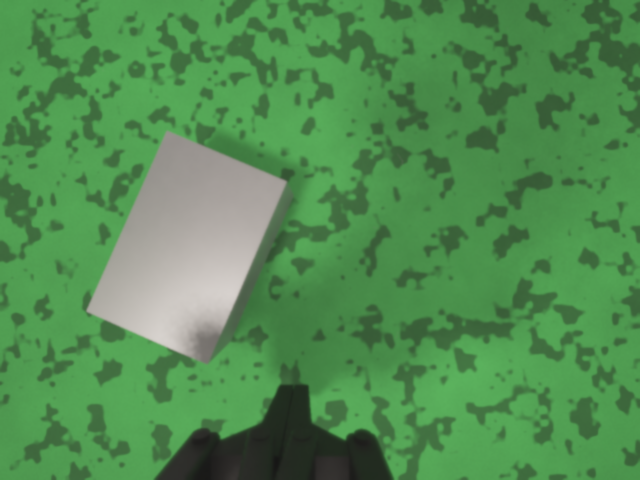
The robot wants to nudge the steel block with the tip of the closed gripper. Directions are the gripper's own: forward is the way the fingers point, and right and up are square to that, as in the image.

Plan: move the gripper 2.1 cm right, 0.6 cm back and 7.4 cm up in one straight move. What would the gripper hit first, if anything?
Nothing

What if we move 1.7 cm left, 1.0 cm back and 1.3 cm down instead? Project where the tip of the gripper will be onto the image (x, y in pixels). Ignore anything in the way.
[238, 458]
